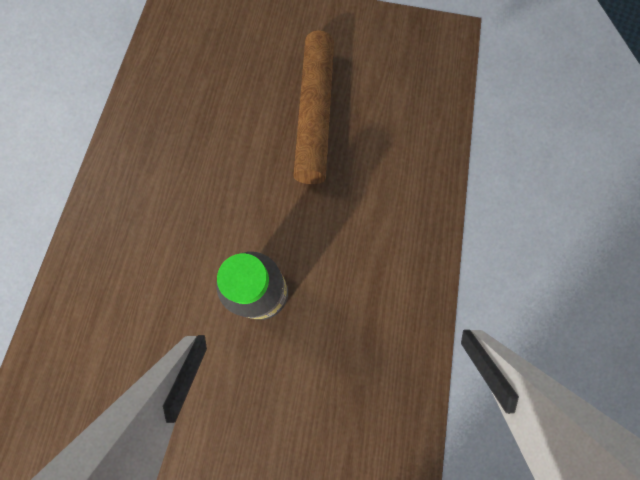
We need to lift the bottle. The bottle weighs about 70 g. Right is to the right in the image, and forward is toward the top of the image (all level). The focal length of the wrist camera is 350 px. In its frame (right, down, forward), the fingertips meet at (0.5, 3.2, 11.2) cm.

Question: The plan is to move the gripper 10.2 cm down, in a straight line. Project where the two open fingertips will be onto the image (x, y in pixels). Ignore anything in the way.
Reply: (256, 336) and (391, 334)

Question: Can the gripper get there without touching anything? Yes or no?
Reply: Yes
